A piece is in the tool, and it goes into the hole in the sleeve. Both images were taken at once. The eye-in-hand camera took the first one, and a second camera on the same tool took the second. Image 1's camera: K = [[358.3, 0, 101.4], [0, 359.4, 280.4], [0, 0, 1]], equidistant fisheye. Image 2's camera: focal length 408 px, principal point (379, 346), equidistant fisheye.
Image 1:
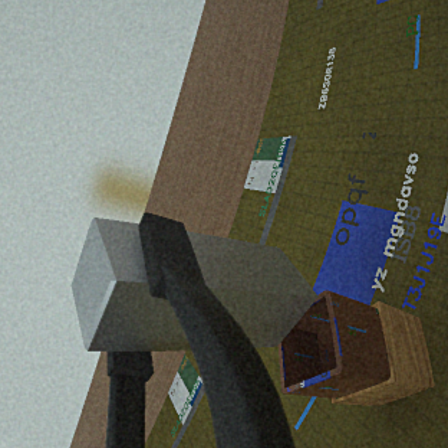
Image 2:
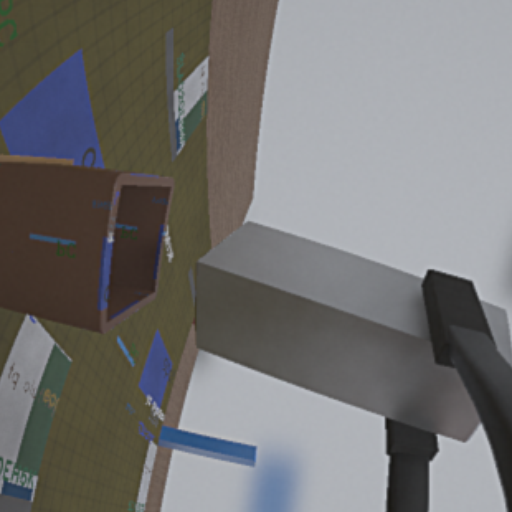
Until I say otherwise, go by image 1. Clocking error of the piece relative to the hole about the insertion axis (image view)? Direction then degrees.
CCW 20 deg
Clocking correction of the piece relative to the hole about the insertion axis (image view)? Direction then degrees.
CW 20 deg
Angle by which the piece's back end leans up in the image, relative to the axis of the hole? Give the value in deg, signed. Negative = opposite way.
-8
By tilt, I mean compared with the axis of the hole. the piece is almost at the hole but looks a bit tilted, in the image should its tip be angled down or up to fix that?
its tip should be angled down.
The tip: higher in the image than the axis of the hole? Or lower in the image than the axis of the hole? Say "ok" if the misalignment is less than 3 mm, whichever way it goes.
Higher
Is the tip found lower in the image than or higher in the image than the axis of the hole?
Higher
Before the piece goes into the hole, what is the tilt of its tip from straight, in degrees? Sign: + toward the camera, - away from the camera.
-10°
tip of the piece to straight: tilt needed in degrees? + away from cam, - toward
-10°
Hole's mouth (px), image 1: (305, 343)
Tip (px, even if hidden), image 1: (281, 297)
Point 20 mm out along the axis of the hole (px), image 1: (279, 338)
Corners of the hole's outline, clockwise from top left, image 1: (279, 324), (325, 295), (337, 367), (284, 388)
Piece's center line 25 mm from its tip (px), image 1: (246, 294)
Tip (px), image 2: (218, 281)
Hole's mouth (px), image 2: (139, 247)
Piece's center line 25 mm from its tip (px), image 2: (281, 302)
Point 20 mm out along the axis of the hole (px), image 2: (195, 257)
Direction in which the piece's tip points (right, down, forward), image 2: [-0.94, -0.33, -0.03]
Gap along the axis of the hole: 25.4 mm
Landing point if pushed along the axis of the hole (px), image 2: (155, 268)
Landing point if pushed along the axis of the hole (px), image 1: (313, 306)
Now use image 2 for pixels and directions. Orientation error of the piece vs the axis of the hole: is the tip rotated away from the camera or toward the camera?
Away
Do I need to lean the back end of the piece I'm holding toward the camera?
No.
